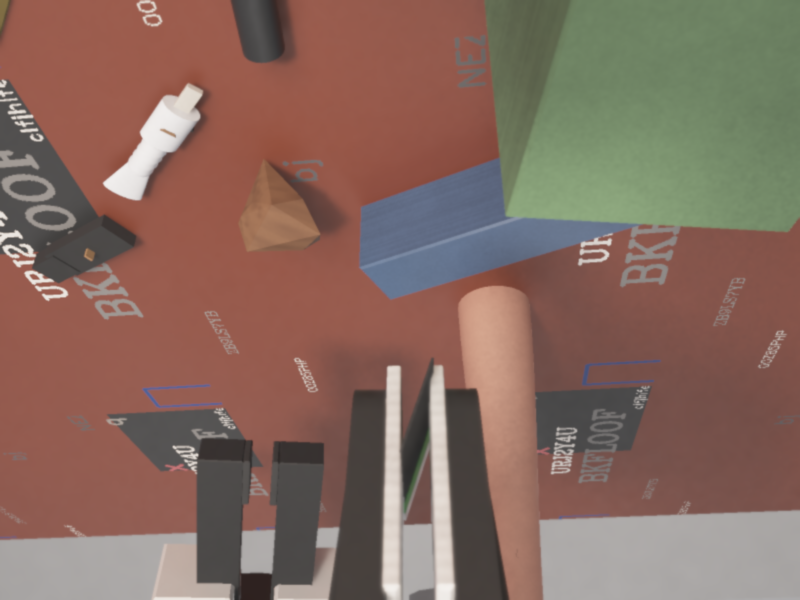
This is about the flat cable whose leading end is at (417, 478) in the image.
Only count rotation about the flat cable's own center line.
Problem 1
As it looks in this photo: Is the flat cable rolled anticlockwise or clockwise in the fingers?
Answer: Clockwise
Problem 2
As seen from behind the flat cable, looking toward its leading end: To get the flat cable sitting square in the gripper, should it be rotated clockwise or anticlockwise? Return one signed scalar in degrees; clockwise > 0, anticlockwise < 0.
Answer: -18
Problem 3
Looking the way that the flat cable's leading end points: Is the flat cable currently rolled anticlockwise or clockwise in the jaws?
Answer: Clockwise
